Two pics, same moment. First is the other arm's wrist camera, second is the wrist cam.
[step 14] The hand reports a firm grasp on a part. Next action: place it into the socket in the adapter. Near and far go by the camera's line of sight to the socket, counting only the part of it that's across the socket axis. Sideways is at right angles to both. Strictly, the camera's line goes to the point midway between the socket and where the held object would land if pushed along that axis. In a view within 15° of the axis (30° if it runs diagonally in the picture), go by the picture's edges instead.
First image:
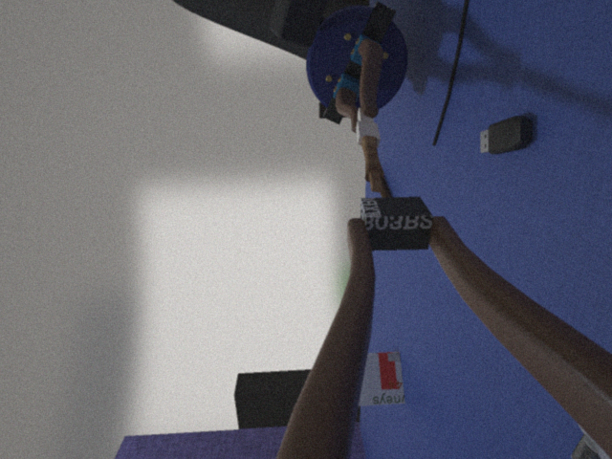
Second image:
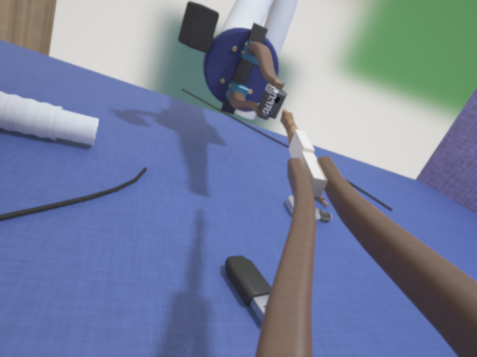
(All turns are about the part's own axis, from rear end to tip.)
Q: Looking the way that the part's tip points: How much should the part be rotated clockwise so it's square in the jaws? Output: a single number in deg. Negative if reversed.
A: -17
